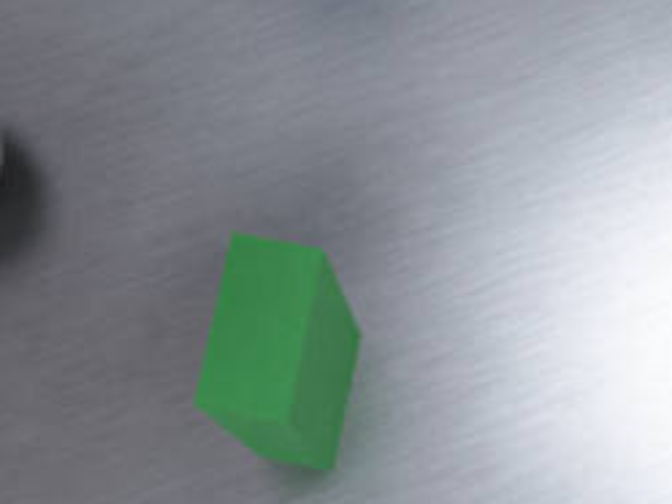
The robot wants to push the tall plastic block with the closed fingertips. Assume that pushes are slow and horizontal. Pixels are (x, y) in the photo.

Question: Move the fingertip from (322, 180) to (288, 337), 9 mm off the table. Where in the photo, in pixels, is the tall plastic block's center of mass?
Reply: (288, 365)

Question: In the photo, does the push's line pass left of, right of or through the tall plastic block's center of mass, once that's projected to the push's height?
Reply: Left of it

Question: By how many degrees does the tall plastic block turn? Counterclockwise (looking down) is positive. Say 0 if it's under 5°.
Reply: 29
